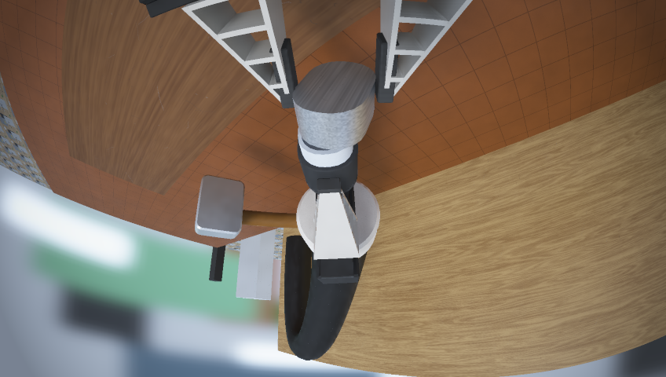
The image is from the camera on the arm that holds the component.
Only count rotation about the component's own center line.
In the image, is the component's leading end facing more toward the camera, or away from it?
away
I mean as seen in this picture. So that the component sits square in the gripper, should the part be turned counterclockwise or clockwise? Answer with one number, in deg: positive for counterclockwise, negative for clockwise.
22
